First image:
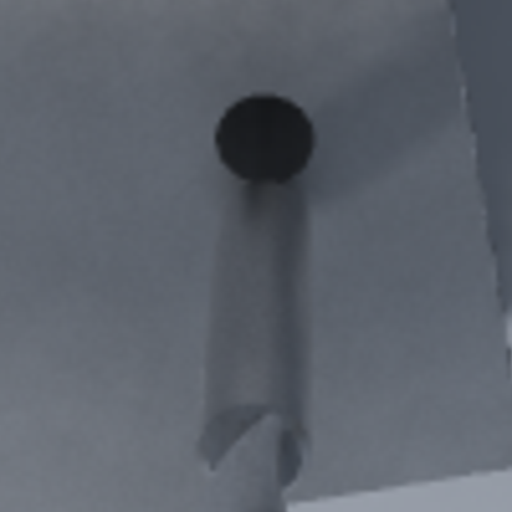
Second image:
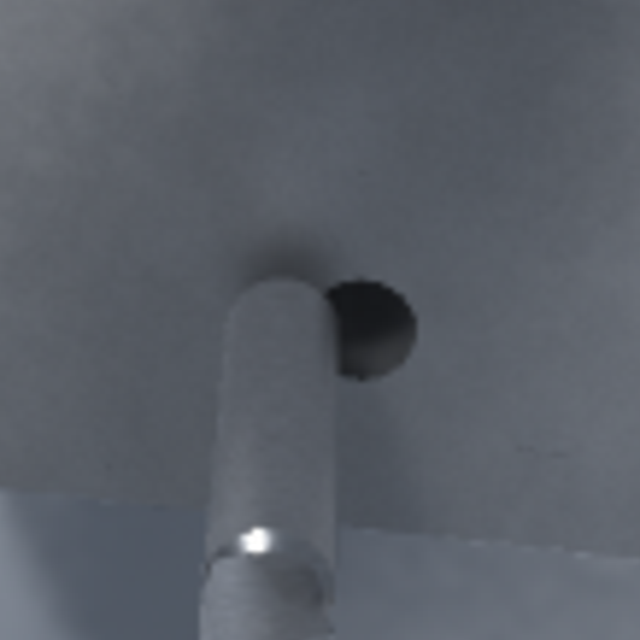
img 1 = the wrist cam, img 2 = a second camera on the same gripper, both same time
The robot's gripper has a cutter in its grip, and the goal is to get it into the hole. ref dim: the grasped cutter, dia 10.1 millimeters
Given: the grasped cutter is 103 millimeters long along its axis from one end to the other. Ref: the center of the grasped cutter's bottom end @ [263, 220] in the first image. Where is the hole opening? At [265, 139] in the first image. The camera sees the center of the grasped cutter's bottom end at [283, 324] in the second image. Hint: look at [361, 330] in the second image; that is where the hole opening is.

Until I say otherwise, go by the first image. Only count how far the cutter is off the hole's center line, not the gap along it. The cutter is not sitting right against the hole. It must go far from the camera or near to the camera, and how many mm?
Near to the camera, by 7.5 mm.
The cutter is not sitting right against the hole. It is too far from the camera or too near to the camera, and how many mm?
Too far from the camera, by 7.5 mm.
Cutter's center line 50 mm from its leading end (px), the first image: [253, 482]
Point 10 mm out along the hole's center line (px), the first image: [263, 181]
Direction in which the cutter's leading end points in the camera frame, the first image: [-0.02, -0.48, 0.88]
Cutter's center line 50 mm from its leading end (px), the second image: [267, 623]
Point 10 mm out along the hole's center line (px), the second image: [361, 380]
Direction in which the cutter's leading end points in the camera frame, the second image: [-0.02, -0.48, 0.88]
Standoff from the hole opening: 3.8 mm
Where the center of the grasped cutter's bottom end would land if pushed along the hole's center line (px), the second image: [284, 306]
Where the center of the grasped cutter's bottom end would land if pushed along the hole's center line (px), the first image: [264, 204]
